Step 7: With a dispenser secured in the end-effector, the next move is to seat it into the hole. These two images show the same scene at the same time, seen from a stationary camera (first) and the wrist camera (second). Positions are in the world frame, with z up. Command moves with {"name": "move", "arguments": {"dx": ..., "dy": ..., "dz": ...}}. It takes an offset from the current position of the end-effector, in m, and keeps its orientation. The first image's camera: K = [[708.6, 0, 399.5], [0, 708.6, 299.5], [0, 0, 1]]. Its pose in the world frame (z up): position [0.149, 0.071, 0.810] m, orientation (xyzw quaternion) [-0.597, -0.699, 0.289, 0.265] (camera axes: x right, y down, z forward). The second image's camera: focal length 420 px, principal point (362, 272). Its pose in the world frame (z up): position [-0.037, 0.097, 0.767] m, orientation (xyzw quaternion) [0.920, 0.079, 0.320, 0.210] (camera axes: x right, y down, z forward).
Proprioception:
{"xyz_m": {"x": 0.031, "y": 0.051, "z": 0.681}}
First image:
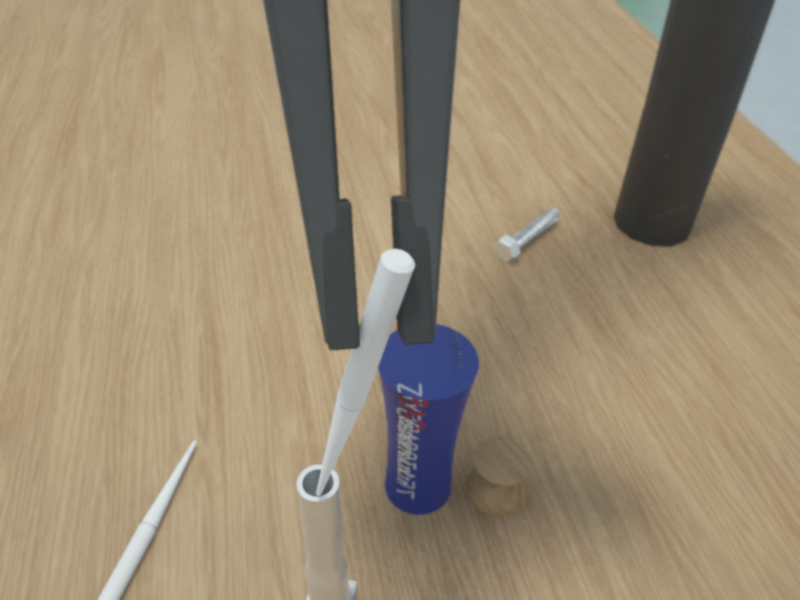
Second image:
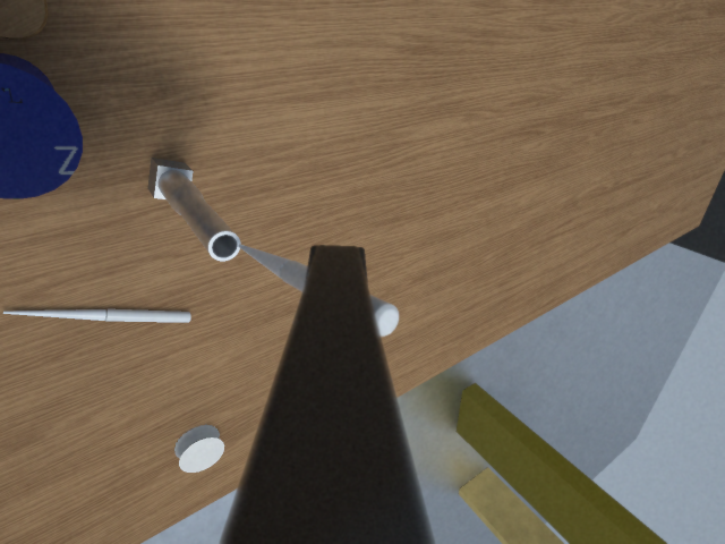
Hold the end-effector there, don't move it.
{"name": "move", "arguments": {"dx": 0.000, "dy": 0.000, "dz": 0.000}}

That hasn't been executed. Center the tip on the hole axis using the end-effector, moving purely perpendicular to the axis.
{"name": "move", "arguments": {"dx": -0.005, "dy": -0.002, "dz": 0.000}}
